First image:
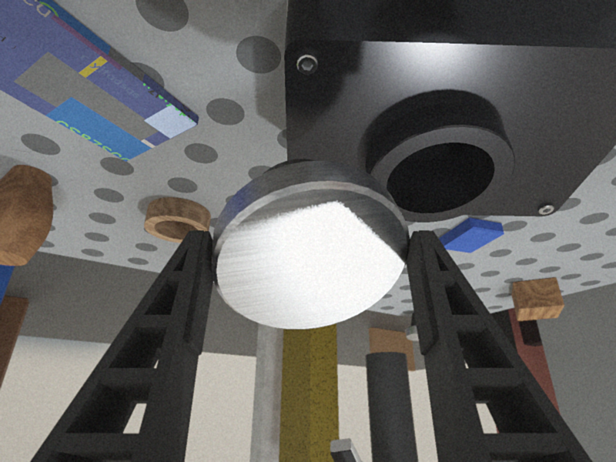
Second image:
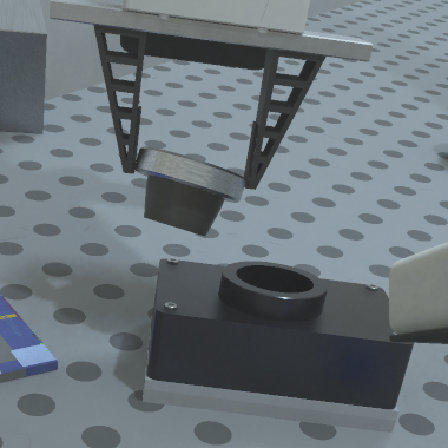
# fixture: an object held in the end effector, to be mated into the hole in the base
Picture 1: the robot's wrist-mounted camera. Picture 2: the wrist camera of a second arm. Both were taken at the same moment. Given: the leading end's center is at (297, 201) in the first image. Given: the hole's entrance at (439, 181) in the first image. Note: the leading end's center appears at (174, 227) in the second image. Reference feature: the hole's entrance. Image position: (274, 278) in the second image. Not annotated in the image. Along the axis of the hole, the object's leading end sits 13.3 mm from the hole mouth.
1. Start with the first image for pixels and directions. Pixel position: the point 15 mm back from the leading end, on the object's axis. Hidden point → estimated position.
(307, 239)

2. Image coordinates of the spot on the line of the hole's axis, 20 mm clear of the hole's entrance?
(453, 238)

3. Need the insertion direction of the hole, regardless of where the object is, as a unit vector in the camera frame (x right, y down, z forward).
[0.00, -0.82, 0.58]

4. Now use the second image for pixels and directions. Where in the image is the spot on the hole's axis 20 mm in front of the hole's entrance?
(284, 228)

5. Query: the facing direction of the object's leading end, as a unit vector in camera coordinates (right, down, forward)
[-0.29, 0.93, 0.22]

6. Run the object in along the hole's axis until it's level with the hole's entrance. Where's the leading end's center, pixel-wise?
(170, 260)

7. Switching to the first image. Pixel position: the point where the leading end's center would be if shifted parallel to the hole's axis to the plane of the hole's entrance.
(298, 164)

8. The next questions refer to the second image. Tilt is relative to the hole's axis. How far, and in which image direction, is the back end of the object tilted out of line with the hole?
8.0° to the right

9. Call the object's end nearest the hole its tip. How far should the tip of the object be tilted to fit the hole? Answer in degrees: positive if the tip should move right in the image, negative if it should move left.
+8.0°

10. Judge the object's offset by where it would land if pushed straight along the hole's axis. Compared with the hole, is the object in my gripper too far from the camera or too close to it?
It's too far from the camera.

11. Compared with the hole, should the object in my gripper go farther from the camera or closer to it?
It should go closer to the camera.

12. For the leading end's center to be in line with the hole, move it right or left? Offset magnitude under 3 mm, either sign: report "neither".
Right

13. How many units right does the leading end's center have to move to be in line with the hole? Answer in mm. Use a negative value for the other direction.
+41.4

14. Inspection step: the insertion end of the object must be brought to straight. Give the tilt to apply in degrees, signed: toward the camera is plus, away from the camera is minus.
-16.3°

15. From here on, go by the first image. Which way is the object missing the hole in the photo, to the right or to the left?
It's missing it to the left.
